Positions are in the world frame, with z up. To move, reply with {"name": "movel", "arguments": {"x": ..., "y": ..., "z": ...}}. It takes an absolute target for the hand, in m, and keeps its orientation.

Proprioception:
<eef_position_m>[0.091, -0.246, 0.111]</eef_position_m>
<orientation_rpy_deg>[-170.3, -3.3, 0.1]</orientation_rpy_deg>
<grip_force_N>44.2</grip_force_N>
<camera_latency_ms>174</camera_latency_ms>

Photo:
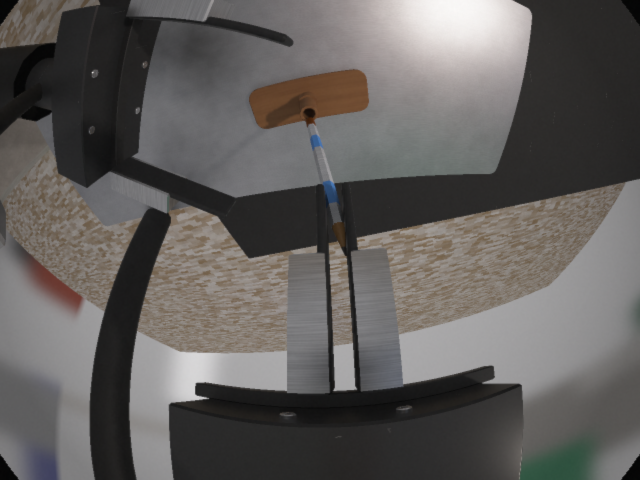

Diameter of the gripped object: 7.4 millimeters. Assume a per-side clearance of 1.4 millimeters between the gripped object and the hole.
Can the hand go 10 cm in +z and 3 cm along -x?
{"name": "movel", "arguments": {"x": 0.061, "y": -0.246, "z": 0.211}}
